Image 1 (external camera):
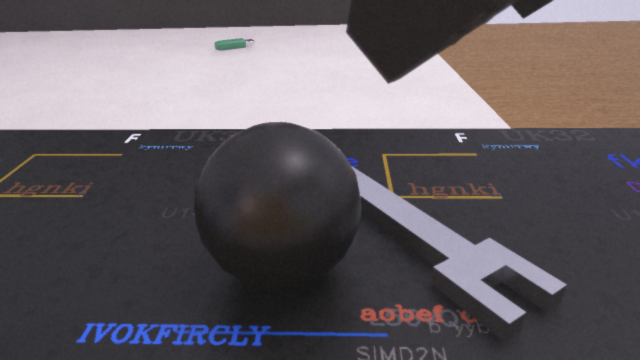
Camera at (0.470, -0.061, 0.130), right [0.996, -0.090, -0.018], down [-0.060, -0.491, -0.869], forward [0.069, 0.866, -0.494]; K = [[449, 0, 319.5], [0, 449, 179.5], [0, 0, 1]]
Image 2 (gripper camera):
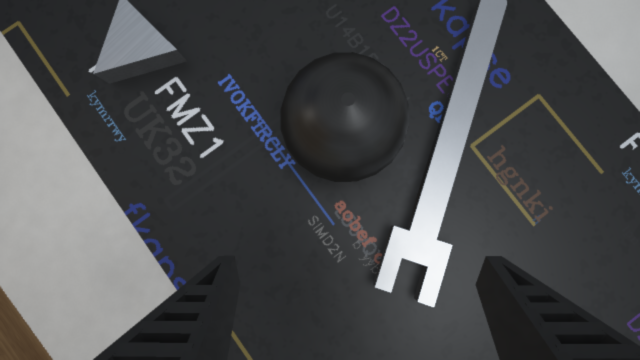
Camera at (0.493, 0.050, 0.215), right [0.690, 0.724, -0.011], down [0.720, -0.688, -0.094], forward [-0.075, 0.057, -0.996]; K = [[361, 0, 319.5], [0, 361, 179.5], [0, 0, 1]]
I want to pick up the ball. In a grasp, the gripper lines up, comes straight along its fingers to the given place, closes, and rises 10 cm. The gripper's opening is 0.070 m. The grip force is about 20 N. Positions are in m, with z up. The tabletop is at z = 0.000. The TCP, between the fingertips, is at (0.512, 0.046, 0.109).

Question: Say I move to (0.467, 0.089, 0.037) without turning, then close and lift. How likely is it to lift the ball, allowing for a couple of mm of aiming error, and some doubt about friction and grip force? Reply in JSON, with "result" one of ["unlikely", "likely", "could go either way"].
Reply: {"result": "likely"}

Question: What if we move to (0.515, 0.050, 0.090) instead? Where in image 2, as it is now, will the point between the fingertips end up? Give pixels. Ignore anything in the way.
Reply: (367, 262)

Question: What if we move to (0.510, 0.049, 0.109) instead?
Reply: (358, 259)

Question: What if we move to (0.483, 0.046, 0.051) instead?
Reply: (302, 204)
